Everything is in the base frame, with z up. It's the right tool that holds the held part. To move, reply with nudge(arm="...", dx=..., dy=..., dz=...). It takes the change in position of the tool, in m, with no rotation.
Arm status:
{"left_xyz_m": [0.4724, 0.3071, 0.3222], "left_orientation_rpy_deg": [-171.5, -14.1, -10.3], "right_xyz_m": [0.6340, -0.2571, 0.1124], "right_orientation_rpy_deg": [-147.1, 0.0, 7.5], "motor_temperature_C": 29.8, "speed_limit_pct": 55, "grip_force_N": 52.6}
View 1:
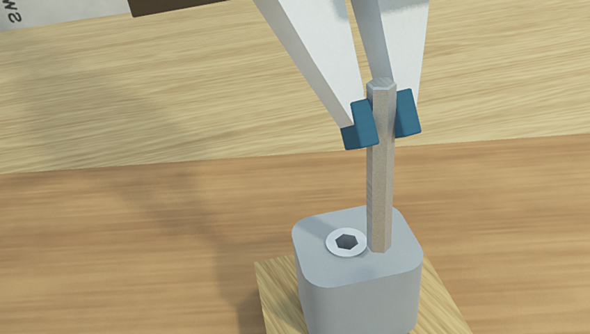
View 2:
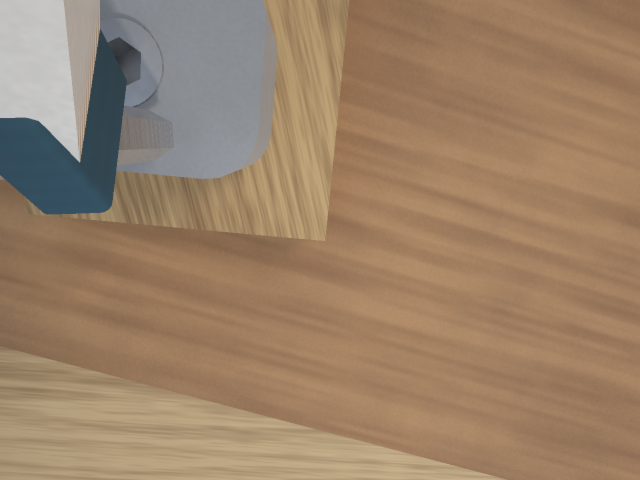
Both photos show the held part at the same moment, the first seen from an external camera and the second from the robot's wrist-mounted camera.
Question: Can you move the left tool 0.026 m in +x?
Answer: nudge(arm="left", dx=0.0260, dy=0.0000, dz=0.0000)

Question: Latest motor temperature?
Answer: 29.8 C
